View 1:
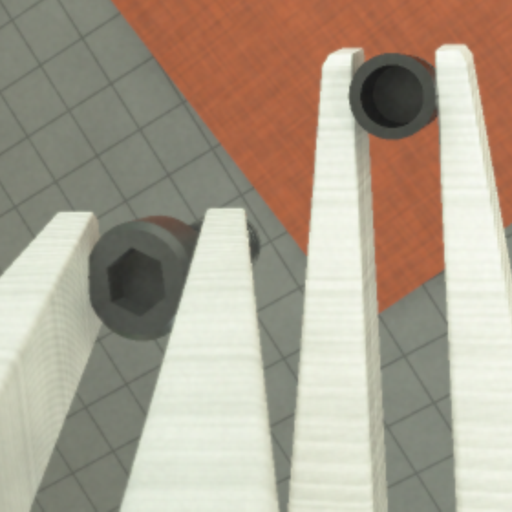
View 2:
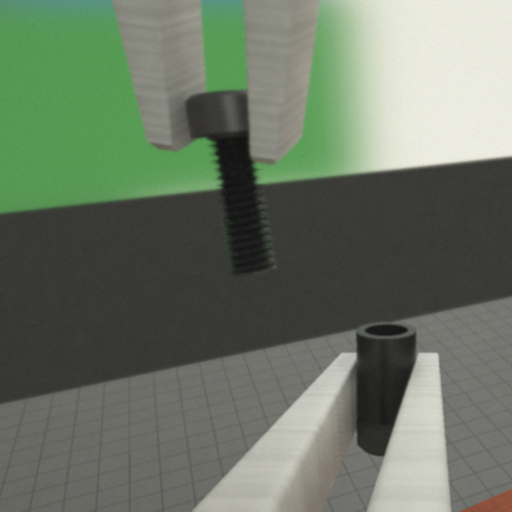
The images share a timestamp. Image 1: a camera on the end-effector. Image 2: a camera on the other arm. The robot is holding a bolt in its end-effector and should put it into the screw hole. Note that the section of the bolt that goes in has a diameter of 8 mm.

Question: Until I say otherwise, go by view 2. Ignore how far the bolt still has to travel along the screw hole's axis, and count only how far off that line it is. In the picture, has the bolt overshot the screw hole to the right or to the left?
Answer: It has overshot to the left.

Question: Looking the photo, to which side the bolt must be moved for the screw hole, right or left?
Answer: Right
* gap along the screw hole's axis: 14.2 mm

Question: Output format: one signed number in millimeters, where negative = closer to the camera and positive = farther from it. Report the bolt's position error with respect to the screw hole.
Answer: -12.0
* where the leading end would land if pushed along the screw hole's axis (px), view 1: [255, 230]
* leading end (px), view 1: [232, 244]
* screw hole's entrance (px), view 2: [386, 330]
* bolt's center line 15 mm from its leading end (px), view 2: [239, 182]

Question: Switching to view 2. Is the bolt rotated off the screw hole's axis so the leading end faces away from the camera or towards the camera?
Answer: towards

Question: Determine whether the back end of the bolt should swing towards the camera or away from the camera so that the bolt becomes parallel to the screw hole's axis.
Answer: towards
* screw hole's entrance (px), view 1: [391, 96]
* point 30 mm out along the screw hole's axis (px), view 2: [386, 175]

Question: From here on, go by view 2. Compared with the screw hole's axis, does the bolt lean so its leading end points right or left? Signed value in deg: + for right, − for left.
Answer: +7
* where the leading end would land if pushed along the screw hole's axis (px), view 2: [255, 354]
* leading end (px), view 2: [253, 272]
